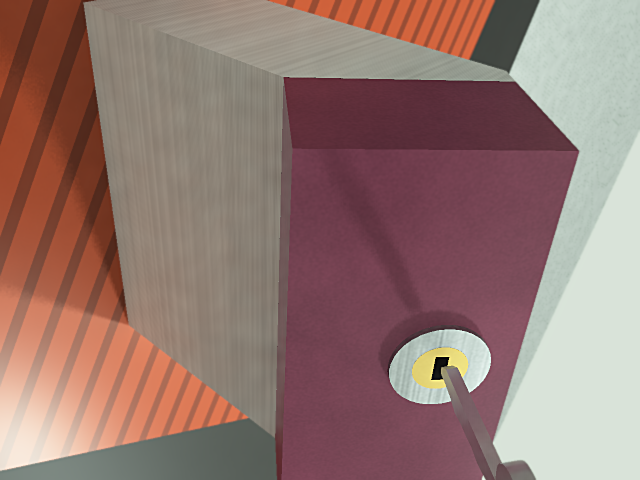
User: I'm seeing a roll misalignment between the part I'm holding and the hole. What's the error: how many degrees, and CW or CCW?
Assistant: 7.1° CCW
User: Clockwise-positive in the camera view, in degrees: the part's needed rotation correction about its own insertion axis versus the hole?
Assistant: 7.1°
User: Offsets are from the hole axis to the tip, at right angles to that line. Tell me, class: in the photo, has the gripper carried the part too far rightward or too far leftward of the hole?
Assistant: It has carried it too far rightward.
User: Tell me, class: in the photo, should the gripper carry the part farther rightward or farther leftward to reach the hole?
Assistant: It should carry it farther leftward.
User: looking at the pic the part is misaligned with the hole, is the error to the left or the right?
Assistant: to the right
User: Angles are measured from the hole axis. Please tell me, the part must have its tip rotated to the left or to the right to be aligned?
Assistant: To the right.
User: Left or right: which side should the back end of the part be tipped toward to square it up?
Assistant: Left
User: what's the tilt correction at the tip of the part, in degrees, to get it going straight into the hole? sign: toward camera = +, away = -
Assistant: +1.8°
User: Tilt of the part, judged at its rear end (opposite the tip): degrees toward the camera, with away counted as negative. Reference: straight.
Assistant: 1.8°
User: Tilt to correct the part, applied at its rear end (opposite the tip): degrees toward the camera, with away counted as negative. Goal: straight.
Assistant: -1.8°
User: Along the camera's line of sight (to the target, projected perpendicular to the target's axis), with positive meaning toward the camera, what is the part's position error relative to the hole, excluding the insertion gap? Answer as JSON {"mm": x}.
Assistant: {"mm": 2.3}
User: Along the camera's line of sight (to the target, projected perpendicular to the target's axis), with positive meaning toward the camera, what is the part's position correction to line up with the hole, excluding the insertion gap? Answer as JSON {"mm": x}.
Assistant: {"mm": -2.3}
